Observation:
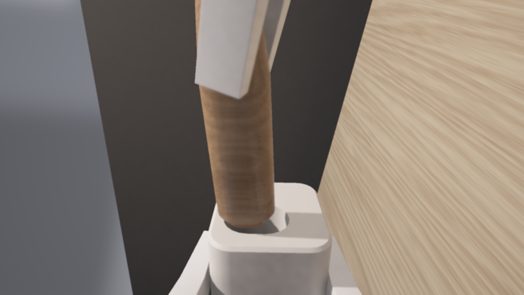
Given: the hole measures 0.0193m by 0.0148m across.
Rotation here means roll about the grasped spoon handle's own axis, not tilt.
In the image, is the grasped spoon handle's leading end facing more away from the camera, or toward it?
Away
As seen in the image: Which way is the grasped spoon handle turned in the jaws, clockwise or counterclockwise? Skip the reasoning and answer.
Counterclockwise
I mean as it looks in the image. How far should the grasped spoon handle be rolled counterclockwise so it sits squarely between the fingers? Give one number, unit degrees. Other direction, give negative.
-12
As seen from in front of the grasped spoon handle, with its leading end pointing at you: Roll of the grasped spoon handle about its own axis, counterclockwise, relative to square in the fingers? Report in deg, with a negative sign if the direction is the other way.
-12
